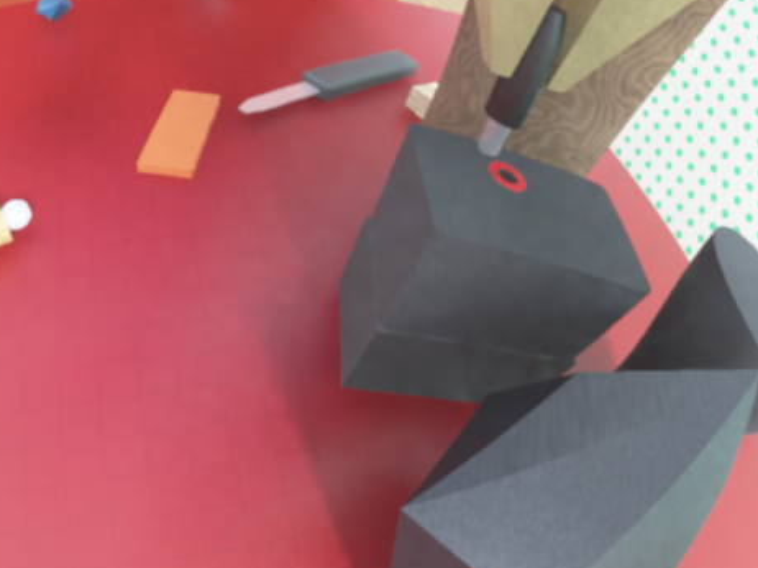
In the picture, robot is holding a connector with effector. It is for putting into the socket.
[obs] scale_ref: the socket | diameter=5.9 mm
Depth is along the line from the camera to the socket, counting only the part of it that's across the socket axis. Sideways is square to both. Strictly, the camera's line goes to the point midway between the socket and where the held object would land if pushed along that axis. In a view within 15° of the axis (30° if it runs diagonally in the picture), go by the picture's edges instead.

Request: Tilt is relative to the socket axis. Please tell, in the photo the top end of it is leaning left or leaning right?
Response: left

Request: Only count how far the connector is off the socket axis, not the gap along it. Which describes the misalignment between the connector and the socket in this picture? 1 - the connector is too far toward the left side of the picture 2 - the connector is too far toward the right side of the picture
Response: 1

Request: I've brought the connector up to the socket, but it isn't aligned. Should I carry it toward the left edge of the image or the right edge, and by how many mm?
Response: The right edge, 7 mm

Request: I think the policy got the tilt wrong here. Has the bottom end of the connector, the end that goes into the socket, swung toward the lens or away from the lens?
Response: away

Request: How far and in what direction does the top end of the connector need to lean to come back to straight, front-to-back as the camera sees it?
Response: 2° away from the camera
